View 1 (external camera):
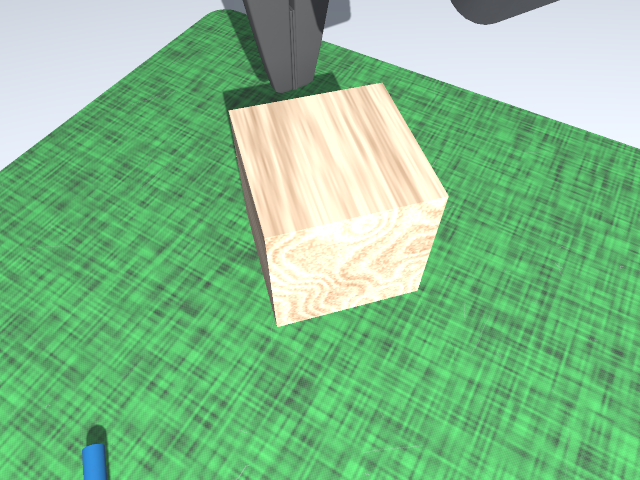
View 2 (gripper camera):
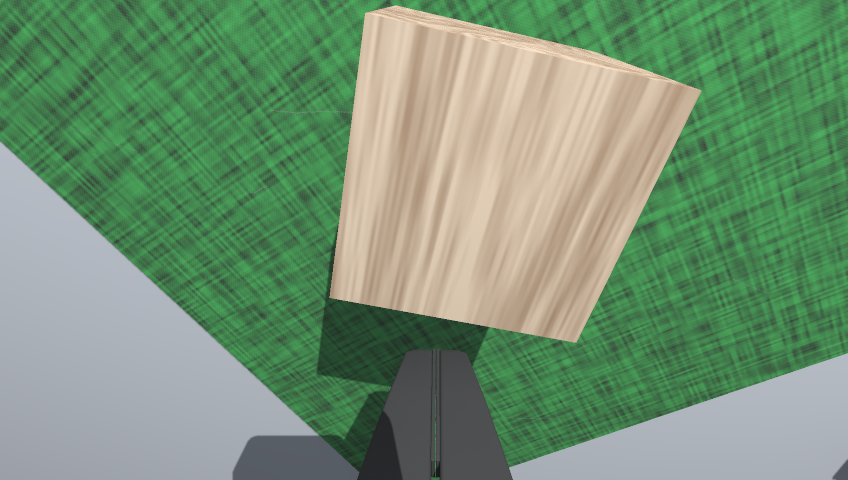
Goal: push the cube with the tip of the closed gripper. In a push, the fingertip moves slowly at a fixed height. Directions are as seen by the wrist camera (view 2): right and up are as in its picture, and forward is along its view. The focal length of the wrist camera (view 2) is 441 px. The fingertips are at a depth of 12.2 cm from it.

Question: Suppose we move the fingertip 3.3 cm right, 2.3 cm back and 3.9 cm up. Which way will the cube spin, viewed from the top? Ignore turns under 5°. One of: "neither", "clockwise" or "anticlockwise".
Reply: anticlockwise
